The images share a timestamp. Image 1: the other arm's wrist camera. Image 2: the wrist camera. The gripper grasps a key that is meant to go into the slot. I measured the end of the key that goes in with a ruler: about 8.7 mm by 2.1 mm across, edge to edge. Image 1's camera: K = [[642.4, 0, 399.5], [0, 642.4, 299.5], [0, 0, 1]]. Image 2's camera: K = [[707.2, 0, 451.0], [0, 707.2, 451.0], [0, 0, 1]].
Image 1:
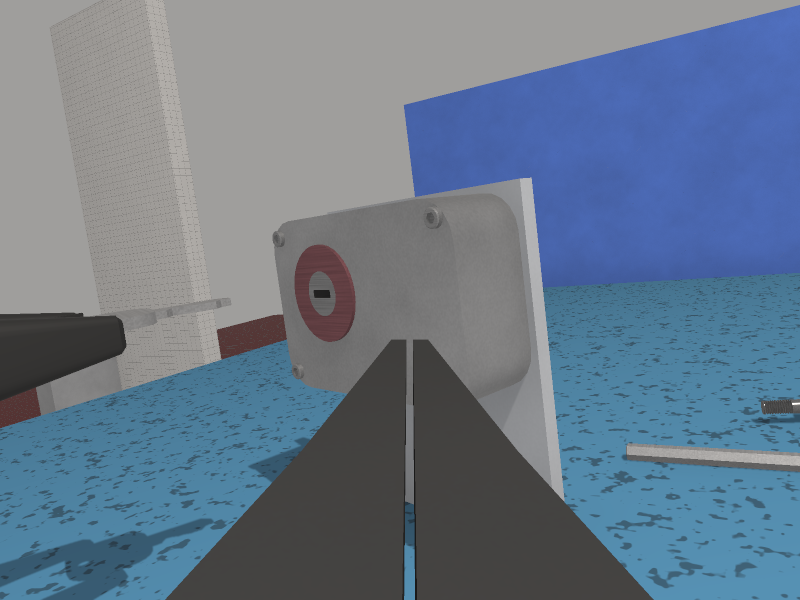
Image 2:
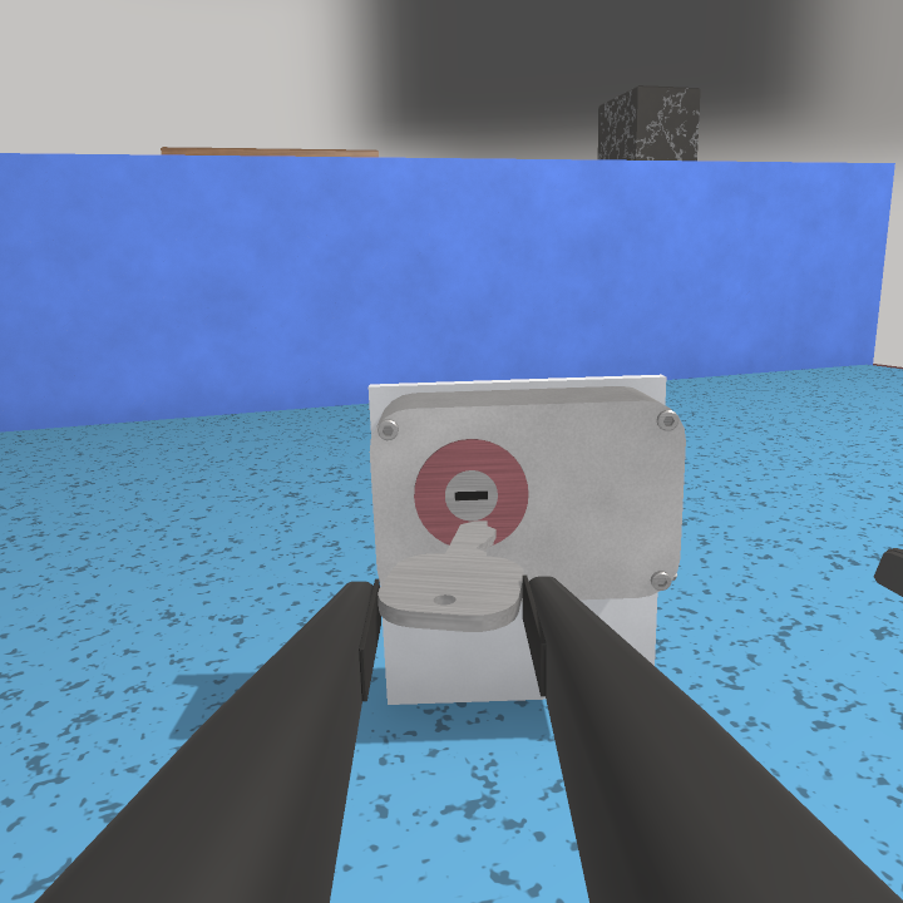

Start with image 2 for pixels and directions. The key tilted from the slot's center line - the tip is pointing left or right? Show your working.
Tip at [481, 525]
30 mm back along its center line: [457, 579]
If it were straight, that would be at [489, 578]
The difference has a component of 32.4 px left
At about 5.23 px/mm, that's 32.4 / 5.23 = 6.2 mm
Its back end leans asin(6.2 / 30) = 12° that way, so its tip points right
So: Right
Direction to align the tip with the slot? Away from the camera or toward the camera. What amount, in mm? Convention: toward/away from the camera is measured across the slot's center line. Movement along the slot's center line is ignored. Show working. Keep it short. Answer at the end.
Image 2: tip at [481, 525], slot at [471, 495]
Image 1: tip at [229, 301], slot at [321, 293]
Let g be the gap along the axis, d the offset away from image 2's camera, and s the offset to the right in image 2
s ≈ 1.5 mm
In image 2 it looks 7.0 mm out along the axis: 0.3 g + 0.95 d - 0.01 s = 7.0
In image 1 it looks 26.4 mm out along the axis: 0.83 g - 0.56 s = 26.4
Solving: g = 32.8 mm, d = -3.0 mm
So: Away, 3.0 mm
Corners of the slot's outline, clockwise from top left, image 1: [313, 290], [329, 289], [330, 297], [314, 297]
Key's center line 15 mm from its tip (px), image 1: [176, 310]
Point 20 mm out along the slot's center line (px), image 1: [268, 304]
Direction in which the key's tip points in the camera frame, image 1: [0.86, -0.17, 0.49]
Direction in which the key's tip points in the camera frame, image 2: [0.20, -0.25, 0.95]
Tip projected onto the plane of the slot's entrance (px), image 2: [475, 484]
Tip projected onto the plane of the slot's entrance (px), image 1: [322, 284]
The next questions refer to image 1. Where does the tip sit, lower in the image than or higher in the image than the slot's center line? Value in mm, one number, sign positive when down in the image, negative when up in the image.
-3.0
